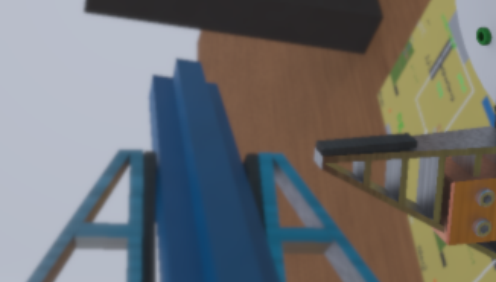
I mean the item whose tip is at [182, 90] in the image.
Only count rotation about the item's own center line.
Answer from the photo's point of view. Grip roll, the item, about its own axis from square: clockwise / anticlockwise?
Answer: clockwise
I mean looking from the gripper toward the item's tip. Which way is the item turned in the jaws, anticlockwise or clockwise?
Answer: clockwise
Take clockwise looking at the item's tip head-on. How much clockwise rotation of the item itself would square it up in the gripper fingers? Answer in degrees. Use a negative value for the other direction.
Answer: 7
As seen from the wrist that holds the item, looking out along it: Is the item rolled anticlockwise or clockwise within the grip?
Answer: clockwise
